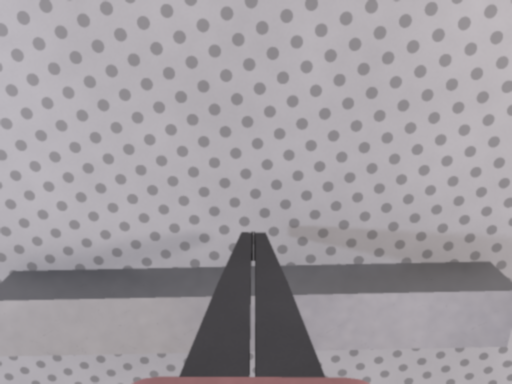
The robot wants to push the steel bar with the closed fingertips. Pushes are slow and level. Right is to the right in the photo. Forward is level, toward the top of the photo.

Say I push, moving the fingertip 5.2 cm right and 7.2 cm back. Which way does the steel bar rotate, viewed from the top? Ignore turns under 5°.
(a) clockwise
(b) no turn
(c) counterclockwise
a

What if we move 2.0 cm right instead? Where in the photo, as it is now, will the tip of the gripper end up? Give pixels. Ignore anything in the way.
(301, 236)

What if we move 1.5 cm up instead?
(253, 254)

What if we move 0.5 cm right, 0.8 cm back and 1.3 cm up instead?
(267, 270)
